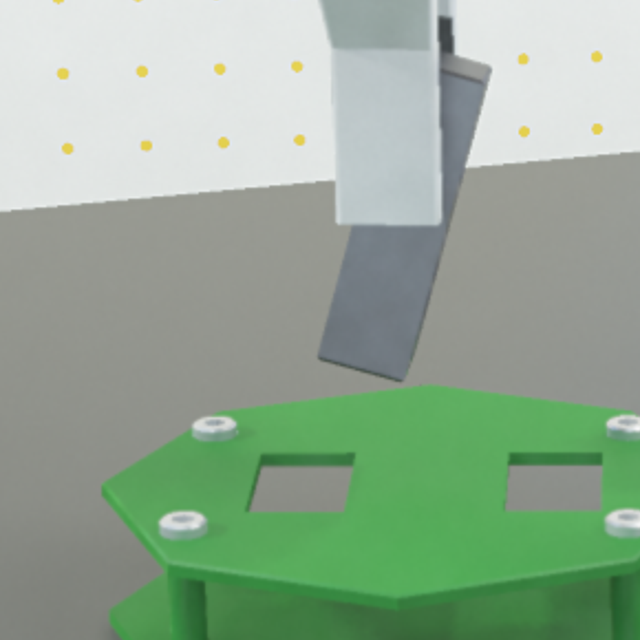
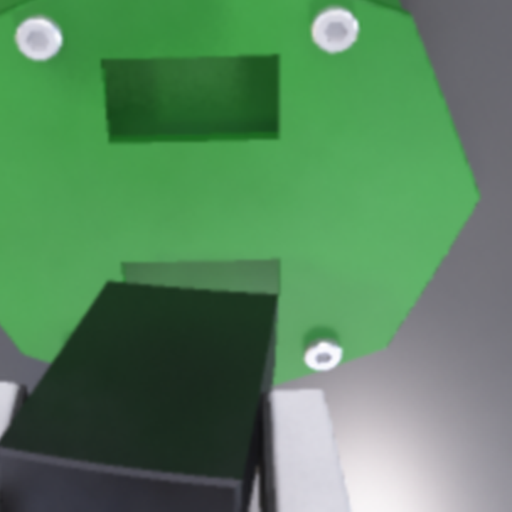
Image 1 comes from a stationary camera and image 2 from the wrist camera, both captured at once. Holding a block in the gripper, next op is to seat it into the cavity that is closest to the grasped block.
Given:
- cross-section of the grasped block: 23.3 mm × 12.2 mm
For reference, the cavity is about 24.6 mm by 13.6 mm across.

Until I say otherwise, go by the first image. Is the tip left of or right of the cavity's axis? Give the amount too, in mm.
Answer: Right, 10 mm
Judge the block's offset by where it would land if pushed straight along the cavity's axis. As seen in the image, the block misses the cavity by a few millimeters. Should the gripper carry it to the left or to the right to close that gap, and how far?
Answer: To the left, 10 mm
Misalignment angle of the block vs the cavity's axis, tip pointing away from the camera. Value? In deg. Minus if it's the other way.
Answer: -6
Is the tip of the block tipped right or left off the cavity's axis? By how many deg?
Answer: Left, 16°
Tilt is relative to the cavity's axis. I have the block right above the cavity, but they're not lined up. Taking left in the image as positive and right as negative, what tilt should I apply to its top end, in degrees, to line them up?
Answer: 16°
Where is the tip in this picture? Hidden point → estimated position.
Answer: [366, 357]
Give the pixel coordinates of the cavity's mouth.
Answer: [301, 481]
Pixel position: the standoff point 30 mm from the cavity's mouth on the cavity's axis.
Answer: [293, 279]
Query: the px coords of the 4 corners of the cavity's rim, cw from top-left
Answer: [261, 453], [355, 452], [343, 512], [244, 512]
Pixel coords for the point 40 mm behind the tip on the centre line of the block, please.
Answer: [440, 83]
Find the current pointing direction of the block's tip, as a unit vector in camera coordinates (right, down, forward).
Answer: [-0.29, 0.94, 0.19]
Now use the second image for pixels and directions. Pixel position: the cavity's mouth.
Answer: [201, 293]
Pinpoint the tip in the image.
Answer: [191, 326]
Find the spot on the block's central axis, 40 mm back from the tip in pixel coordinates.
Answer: [122, 498]
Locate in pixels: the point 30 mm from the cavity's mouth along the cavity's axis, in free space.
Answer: [197, 432]
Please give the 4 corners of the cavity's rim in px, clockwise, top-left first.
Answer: [121, 261], [279, 258], [278, 321], [128, 324]
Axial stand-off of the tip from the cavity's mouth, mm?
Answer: 18 mm
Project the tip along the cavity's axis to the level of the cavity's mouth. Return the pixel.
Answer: [195, 246]
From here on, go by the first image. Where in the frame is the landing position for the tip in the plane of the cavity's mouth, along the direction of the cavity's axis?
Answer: [370, 480]
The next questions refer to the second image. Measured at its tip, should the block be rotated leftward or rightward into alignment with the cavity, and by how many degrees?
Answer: Leftward, 8°
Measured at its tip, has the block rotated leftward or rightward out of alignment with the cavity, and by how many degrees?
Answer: Rightward, 8°
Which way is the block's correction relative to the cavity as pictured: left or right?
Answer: Right
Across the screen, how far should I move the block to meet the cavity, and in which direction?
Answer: 1 mm to the right
